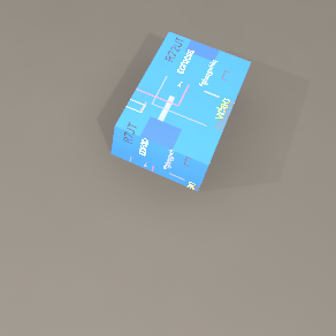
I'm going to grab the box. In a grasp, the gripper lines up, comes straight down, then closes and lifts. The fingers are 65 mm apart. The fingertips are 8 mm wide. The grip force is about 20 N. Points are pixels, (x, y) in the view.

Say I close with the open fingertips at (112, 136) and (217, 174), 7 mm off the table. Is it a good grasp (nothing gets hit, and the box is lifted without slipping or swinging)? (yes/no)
yes
